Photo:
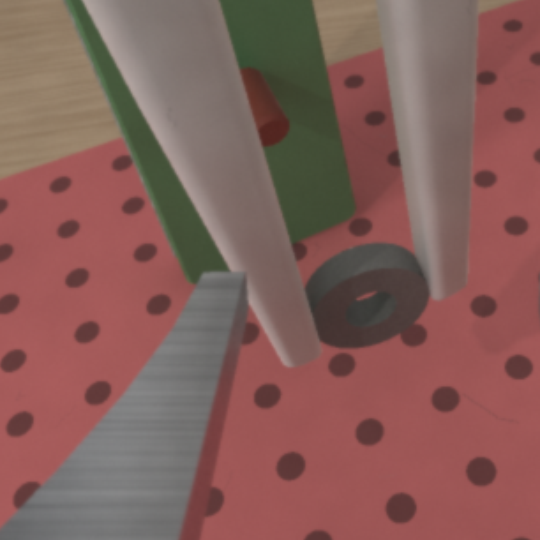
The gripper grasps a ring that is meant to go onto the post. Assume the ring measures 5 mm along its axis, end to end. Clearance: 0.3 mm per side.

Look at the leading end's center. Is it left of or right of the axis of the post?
right

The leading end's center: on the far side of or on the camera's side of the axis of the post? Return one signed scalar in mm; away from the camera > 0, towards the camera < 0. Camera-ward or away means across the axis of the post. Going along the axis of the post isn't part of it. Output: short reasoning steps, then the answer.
Leading end at (361, 282), post at (271, 133)
Gap along the axis ≈ 38.3 mm
Pushed straight on, it lands at (280, 135)
Its miss has a component of 6.3 px away from the camera
Scale that way ≈ 3.83 px/mm
Offset = 6.3 / 3.83 = 1.6 mm
Answer: 1.6

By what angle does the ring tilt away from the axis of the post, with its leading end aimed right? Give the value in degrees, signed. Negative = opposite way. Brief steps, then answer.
Leading end at (361, 282)
10 mm back along its center line: (379, 333)
If it were straight, that would be at (387, 330)
The difference has a component of 8.9 px left
At about 6.64 px/mm, that's 8.9 / 6.64 = 1.3 mm
Its rear end leans asin(1.3 / 10) = 7° that way, so its leading end points right
Answer: 7
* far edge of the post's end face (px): (277, 143)
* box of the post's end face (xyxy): [256, 120, 286, 146]
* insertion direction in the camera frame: [-0.42, -0.58, 0.70]
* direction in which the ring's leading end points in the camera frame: [-0.30, -0.62, 0.73]
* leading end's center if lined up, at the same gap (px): (352, 281)
